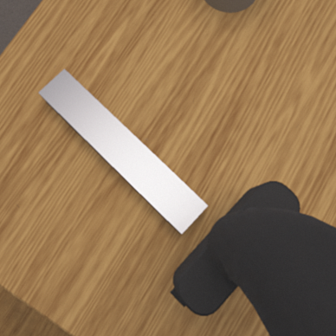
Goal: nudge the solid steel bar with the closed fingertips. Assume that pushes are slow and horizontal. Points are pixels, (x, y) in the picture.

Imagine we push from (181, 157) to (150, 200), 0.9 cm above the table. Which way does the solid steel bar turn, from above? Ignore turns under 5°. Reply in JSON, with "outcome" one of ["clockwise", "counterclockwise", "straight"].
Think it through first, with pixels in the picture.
In the picture, it goes mostly down.
The center of mass is at (121, 150).
The push's line passes right of the center of mass.
Pushing down, right of the center of mass, turns it clockwise.
Answer: {"outcome": "clockwise"}
